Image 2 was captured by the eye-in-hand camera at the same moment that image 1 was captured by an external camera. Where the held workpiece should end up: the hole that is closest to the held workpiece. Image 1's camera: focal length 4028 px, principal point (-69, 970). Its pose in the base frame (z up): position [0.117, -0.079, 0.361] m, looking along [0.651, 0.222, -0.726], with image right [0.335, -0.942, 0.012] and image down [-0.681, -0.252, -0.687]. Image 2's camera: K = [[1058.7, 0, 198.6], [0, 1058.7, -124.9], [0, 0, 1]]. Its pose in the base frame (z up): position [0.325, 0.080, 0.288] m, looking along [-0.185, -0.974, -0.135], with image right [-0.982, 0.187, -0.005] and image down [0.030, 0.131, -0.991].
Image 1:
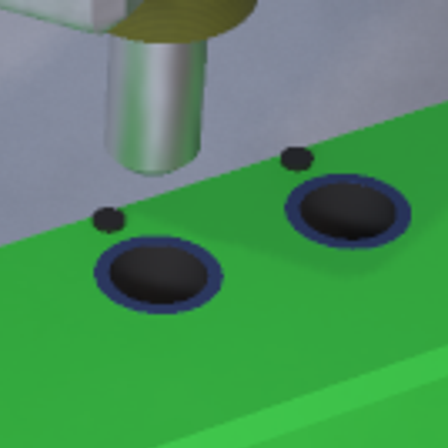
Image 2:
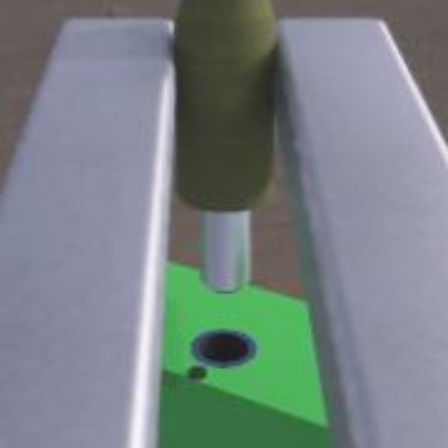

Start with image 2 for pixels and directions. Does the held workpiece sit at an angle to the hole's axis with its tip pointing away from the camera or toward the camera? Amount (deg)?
0°
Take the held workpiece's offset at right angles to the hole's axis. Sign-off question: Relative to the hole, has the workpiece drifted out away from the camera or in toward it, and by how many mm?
In toward the camera, 0.9 mm
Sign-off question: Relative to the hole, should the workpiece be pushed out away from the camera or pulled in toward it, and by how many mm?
Out away from the camera, 0.9 mm
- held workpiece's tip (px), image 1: (151, 155)
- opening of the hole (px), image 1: (158, 274)
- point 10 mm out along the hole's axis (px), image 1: (168, 130)
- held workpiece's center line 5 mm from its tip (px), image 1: (155, 81)
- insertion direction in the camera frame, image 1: [-0.01, 0.69, 0.73]
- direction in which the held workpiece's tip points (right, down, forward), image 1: [-0.01, 0.69, 0.73]
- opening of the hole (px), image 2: (223, 348)
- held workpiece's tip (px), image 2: (225, 285)
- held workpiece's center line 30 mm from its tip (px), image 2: (224, 22)
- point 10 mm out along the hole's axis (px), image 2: (223, 264)
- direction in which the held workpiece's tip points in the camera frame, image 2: [0.01, 0.99, 0.13]
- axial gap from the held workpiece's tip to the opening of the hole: 8.1 mm
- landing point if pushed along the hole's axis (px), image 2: (225, 352)
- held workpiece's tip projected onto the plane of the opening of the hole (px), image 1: (144, 271)
